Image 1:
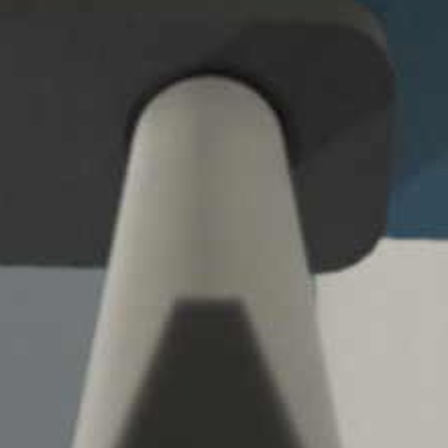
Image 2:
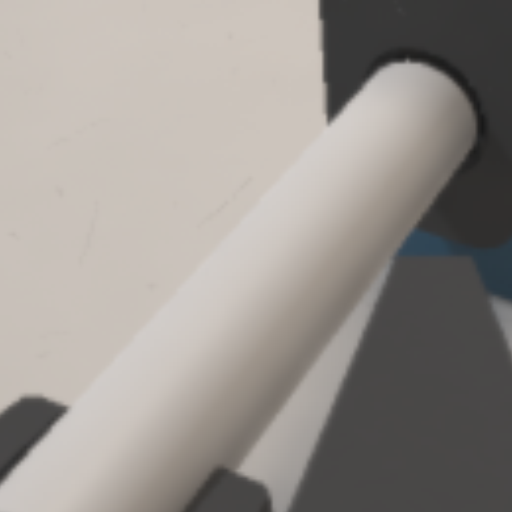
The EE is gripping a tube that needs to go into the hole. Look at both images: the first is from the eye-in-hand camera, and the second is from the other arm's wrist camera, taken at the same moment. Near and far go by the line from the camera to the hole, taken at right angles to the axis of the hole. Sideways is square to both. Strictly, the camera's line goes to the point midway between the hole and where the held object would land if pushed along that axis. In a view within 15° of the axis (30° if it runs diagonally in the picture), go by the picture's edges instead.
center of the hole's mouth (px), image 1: [211, 145]
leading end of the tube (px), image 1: [208, 148]
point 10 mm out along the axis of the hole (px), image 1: [208, 173]
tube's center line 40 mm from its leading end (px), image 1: [208, 265]
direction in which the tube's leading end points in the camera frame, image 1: [0.00, -0.30, 0.95]
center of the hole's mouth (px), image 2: [423, 113]
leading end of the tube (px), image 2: [420, 114]
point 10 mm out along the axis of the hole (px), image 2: [396, 139]
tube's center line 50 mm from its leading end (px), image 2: [282, 284]
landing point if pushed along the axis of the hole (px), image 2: [423, 111]
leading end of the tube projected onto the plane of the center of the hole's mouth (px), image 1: [208, 145]
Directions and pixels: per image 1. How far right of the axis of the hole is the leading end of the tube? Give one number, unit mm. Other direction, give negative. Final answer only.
0
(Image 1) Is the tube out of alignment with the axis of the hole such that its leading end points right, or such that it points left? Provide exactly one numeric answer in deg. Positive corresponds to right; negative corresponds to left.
-3
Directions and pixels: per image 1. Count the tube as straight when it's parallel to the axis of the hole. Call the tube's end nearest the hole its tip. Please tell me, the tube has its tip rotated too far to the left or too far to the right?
Too far to the left.
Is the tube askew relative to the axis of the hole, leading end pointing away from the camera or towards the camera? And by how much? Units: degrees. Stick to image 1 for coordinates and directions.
away, 4 deg
